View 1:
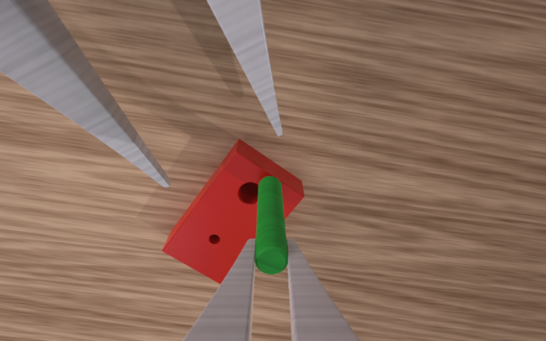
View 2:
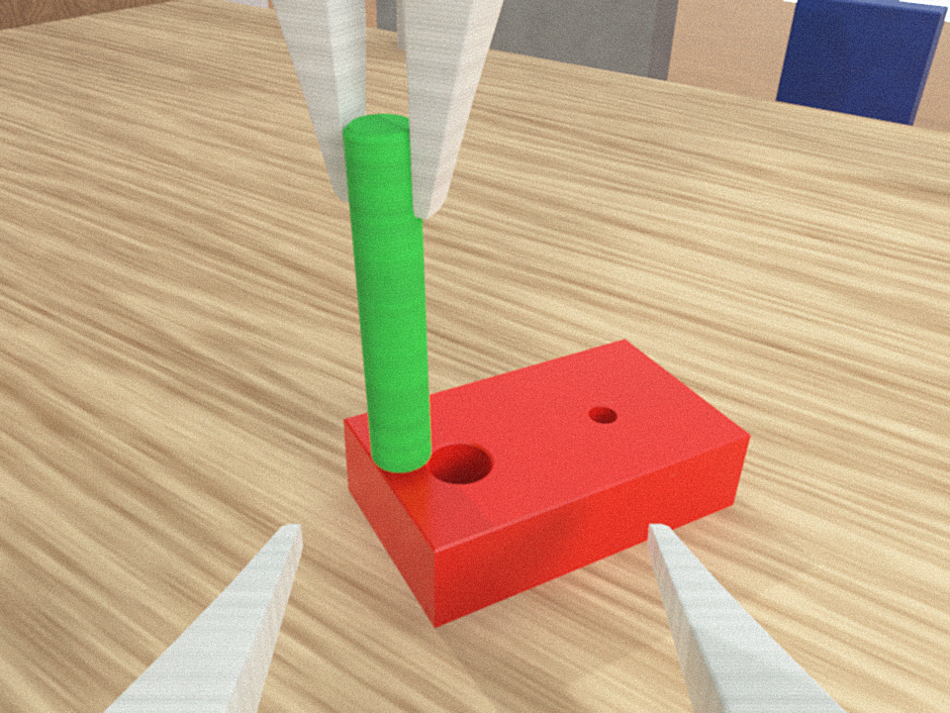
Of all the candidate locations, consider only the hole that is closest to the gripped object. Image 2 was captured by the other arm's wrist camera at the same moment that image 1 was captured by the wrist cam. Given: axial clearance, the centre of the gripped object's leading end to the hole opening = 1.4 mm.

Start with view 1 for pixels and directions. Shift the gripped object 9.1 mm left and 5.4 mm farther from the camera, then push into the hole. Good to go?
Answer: Not yet. Tilt the gripped object's rear end 2 degrees farther from the camera, pivoting on its tip. Then make that move, and push it straight in.
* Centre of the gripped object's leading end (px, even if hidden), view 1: [270, 185]
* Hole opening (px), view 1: [250, 193]
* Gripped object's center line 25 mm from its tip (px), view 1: [270, 210]
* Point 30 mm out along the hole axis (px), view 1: [246, 226]
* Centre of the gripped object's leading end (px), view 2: [401, 456]
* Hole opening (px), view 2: [459, 461]
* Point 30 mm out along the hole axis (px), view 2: [462, 319]
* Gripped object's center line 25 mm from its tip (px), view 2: [394, 340]
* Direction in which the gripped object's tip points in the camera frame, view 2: [0.00, 0.83, 0.56]
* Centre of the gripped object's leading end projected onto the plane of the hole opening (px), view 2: [401, 461]
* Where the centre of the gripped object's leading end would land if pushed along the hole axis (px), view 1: [270, 184]
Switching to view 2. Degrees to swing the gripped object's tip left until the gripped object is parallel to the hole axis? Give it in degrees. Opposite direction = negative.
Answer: +2
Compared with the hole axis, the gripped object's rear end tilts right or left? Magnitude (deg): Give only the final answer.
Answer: 2 degrees left
